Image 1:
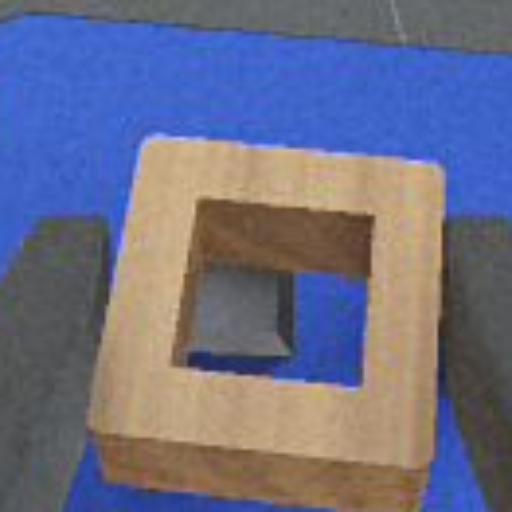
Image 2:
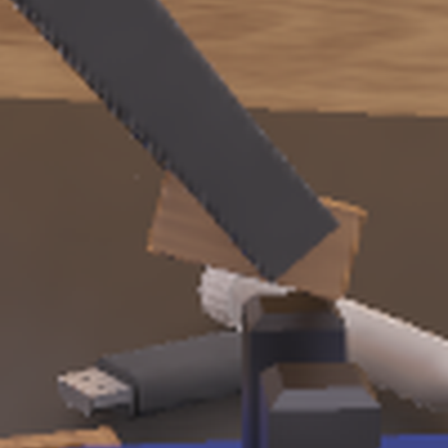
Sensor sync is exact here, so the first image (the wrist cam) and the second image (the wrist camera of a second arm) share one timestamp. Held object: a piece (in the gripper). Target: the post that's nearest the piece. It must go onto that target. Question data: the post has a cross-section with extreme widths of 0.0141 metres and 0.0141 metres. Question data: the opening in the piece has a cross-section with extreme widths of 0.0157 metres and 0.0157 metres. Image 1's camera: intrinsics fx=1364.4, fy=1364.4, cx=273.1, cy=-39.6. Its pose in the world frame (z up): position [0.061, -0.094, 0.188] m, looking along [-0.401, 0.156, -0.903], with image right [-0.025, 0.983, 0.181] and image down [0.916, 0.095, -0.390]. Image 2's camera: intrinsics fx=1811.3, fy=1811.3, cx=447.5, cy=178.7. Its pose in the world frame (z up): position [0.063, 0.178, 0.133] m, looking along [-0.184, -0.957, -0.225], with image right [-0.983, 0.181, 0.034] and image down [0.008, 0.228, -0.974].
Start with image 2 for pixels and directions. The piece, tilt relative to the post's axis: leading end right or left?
Left
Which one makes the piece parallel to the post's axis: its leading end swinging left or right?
Right
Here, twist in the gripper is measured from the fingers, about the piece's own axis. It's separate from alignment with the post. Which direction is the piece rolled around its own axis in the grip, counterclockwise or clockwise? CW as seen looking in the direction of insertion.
Clockwise
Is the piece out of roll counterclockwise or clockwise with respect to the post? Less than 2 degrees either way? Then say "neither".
Clockwise
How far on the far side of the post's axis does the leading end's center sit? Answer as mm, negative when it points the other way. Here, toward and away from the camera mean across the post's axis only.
-4.6
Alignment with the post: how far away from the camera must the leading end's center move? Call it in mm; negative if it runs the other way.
+4.6
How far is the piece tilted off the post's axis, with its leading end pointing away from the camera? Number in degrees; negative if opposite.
-12
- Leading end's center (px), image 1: [275, 348]
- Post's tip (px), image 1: [226, 276]
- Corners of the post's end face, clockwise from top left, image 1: [178, 221], [278, 228], [276, 331], [172, 326]
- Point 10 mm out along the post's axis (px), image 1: [243, 256]
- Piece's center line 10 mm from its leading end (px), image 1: [275, 300]
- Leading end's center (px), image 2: [245, 270]
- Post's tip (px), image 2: [294, 302]
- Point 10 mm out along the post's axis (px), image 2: [295, 235]
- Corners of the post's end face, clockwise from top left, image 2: [257, 292], [324, 291], [332, 311], [262, 313]
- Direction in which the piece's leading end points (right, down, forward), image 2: [-0.26, 0.97, -0.01]
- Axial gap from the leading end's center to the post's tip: 6.1 mm
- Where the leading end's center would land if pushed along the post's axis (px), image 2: [245, 311]
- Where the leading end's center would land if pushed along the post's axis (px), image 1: [264, 357]
